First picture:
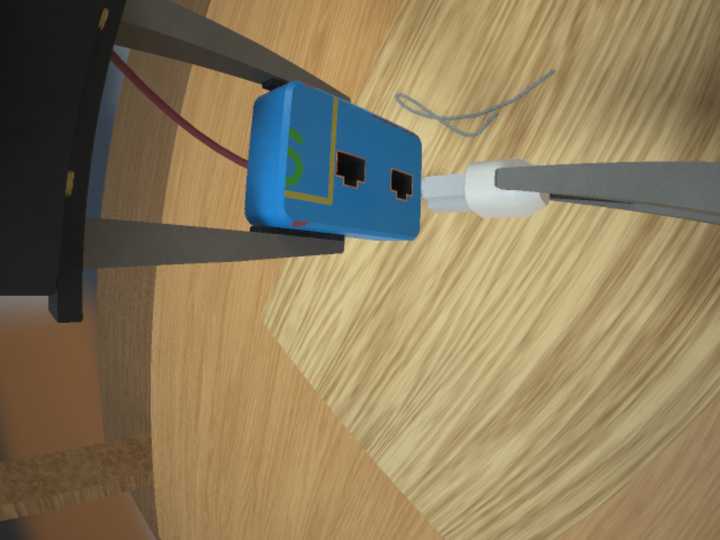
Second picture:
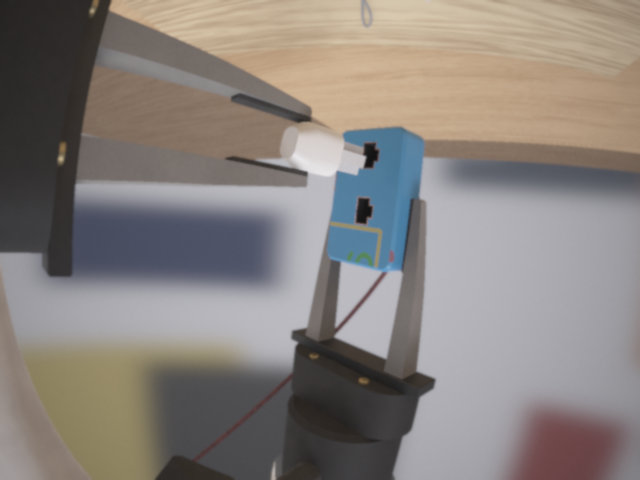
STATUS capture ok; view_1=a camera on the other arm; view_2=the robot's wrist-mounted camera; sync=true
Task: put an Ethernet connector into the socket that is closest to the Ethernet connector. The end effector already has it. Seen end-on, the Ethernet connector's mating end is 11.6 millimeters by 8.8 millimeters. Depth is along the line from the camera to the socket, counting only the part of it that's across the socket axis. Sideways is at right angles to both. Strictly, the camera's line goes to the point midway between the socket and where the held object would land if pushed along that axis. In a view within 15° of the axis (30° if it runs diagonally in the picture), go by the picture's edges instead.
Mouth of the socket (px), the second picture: [368, 155]
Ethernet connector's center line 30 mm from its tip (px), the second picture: [300, 145]
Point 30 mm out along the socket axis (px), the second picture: [322, 141]
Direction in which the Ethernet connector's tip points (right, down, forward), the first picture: [-0.75, -0.04, 0.66]
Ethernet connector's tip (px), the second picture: [355, 160]
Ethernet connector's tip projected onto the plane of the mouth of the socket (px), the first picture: [392, 197]
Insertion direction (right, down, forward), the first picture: [-0.75, -0.04, 0.66]
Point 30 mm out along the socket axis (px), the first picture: [482, 174]

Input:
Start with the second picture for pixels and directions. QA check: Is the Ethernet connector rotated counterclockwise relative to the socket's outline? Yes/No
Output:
No

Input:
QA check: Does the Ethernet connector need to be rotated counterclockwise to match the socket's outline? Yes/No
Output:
Yes
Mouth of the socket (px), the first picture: [402, 182]
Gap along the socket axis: 15.8 mm

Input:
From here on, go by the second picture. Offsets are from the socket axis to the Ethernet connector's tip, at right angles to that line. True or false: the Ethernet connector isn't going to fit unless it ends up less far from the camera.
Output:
False

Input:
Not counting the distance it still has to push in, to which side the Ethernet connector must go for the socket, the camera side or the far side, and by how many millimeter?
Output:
To the far side, 7.0 mm.
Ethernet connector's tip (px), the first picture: [432, 193]
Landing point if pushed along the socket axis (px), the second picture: [377, 167]
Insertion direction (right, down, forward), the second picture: [0.72, 0.03, 0.70]

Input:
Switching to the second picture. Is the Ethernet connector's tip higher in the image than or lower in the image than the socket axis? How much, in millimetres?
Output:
Lower, 3.9 mm
